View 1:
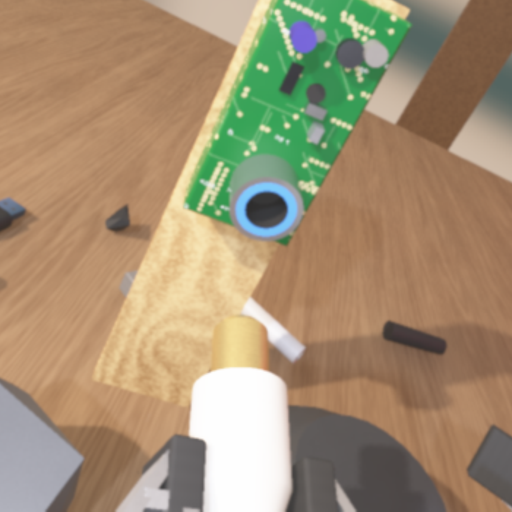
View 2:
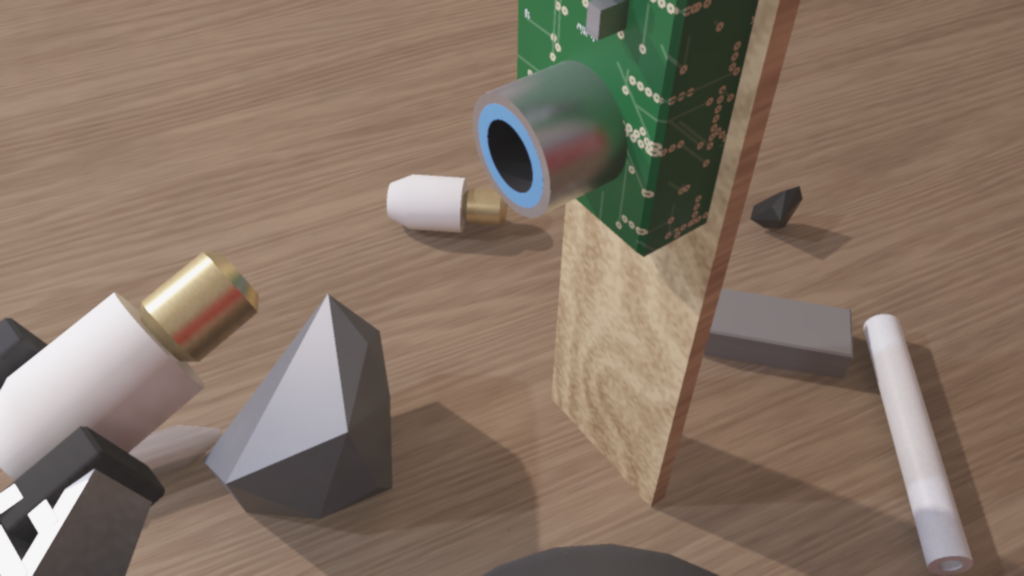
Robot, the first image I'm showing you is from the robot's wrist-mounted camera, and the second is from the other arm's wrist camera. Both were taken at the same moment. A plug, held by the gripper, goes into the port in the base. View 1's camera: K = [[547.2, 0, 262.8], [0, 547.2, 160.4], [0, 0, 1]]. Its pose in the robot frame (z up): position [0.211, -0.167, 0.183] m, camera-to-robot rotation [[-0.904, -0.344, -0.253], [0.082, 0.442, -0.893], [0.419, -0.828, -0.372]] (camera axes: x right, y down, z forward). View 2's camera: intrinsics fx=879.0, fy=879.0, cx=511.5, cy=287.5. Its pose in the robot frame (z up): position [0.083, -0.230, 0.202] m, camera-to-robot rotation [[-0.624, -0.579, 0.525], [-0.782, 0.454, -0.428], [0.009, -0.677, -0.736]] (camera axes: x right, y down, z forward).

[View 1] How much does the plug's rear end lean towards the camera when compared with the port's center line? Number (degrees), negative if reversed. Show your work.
If it were straight, the plug would be seen about 42° from end-on
It's seen about 59° from end-on
Its rear end leans 59 - 42 = 17° farther from the camera, so its tip points closer to the camera
Answer: -17
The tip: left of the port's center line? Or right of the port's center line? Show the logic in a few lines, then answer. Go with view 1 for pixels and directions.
Tip at (240, 325), port at (266, 210)
Gap along the axis ≈ 43.4 mm
Pushed straight in, it lands at (240, 217)
Its miss has a component of 25.8 px left
Scale that way ≈ 3.57 px/mm
Offset = 25.8 / 3.57 = 7.2 mm
Answer: left
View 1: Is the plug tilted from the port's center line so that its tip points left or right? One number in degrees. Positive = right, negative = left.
1
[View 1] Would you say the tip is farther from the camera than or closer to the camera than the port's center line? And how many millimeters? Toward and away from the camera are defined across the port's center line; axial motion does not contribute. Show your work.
View 1: tip at (240, 325), port at (266, 210)
View 2: tip at (240, 274), port at (509, 156)
Let g be the gap along the axis, d the offset away from view 1's camera, and s the offset to the right in view 1
s ≈ -7.2 mm
In view 1 it looks 23.4 mm out along the axis: 0.51 g + 0.86 d + 0.04 s = 23.4
In view 2 it looks 42.1 mm out along the axis: 0.89 g + 0.15 d - 0.43 s = 42.1
Solving: g = 43.5 mm, d = 1.7 mm
Answer: 1.7 mm farther
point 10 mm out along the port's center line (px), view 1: (268, 229)
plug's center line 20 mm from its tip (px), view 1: (239, 423)
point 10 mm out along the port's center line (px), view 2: (455, 180)
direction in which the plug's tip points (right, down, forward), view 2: [0.71, -0.66, 0.24]
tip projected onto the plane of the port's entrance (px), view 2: (489, 163)
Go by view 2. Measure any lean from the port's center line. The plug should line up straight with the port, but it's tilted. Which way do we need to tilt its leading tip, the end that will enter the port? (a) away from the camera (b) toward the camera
a
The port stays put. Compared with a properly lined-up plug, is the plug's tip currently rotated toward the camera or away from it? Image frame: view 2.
The tip is rotated 7° toward the camera.
